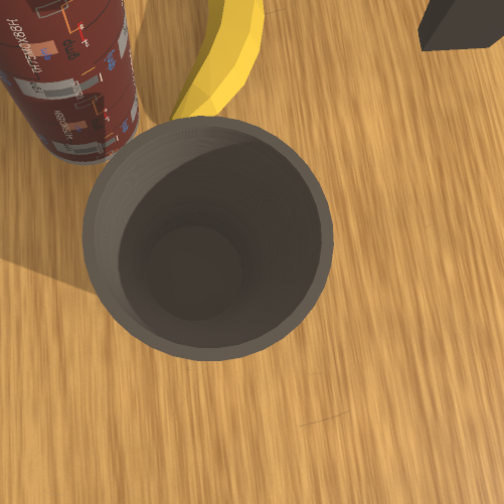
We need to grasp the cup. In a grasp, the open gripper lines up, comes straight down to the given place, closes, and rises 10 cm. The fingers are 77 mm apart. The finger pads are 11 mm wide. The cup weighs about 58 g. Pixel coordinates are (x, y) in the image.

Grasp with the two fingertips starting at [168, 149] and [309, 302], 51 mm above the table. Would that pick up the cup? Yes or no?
Yes
